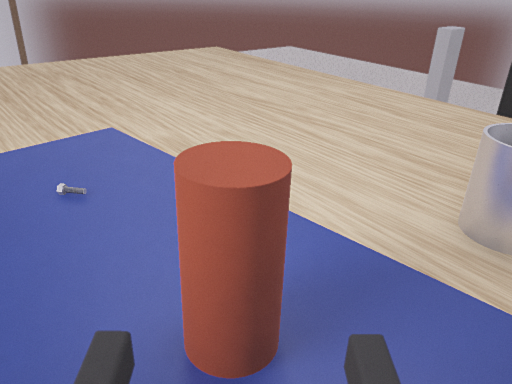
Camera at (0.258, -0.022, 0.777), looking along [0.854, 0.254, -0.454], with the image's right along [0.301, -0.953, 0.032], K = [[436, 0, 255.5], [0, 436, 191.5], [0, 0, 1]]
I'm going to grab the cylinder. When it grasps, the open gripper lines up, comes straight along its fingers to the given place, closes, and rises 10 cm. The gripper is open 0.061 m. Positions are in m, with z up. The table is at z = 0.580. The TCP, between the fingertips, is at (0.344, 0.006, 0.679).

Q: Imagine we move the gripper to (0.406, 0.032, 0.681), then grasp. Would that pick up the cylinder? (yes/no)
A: no

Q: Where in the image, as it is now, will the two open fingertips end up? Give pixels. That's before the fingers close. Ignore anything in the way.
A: (157, 220) and (302, 223)
